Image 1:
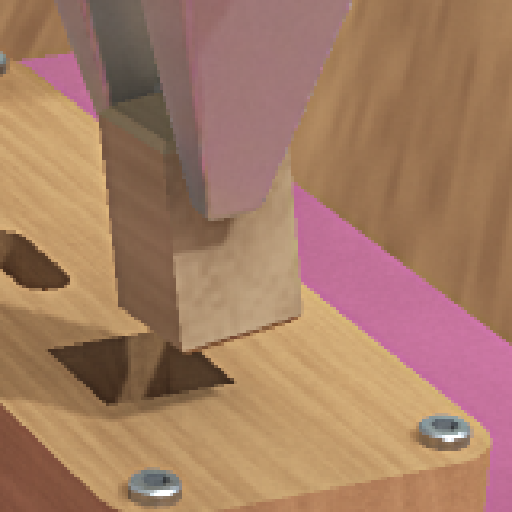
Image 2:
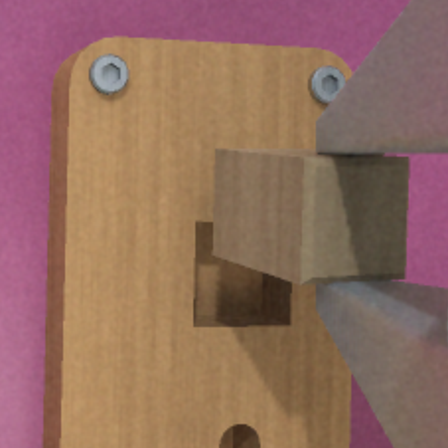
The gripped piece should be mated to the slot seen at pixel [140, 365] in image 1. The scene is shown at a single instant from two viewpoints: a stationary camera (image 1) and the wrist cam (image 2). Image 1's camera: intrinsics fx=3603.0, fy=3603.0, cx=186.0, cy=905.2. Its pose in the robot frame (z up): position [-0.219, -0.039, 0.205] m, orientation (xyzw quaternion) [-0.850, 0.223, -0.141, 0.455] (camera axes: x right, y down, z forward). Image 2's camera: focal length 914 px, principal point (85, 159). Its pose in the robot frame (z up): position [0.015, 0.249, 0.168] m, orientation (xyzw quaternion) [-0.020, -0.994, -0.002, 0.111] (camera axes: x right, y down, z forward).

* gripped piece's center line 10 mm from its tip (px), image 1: (202, 229)
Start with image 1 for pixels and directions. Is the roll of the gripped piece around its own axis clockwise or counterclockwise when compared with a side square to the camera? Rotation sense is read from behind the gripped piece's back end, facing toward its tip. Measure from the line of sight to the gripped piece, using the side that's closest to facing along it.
counterclockwise
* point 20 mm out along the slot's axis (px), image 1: (146, 190)
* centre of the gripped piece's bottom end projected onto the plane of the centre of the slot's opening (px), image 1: (207, 403)
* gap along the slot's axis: 0.0097 m
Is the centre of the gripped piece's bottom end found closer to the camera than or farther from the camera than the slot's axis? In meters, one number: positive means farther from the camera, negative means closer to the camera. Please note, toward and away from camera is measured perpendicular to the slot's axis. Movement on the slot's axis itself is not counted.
-0.0088
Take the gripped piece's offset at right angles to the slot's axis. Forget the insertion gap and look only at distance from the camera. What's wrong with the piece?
Too close to the camera.
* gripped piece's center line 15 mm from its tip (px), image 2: (320, 212)
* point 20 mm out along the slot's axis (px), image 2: (305, 293)
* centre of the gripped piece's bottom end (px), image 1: (210, 318)
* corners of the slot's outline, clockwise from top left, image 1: (46, 349), (172, 327), (236, 382), (107, 405)
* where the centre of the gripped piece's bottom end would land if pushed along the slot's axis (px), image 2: (230, 197)
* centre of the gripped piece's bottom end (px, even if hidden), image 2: (257, 200)
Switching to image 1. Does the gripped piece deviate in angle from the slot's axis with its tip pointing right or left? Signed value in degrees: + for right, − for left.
7.3
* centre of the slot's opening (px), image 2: (243, 274)
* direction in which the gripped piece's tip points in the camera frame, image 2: [-0.33, -0.06, 0.94]
